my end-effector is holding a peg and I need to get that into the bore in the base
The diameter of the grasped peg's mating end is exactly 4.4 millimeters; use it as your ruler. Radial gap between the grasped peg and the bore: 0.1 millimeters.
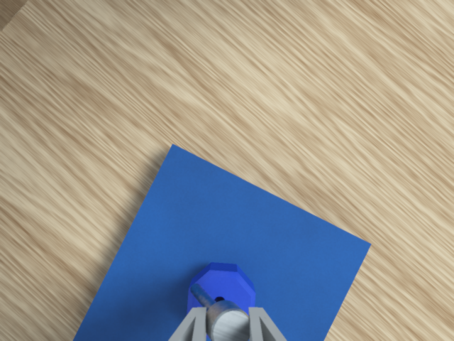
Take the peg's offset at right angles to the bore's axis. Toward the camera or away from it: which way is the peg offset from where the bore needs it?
Toward
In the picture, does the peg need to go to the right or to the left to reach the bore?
It needs to go to the right.
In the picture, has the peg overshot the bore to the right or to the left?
It has overshot to the left.
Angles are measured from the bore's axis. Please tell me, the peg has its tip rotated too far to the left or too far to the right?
Too far to the left.
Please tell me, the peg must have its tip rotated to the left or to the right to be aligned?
To the right.
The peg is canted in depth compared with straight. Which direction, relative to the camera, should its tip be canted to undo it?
Toward the camera
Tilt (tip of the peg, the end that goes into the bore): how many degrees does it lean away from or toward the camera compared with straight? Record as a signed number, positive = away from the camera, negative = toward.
3.3°
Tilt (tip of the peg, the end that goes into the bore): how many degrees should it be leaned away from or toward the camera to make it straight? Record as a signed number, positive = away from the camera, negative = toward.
-3.3°
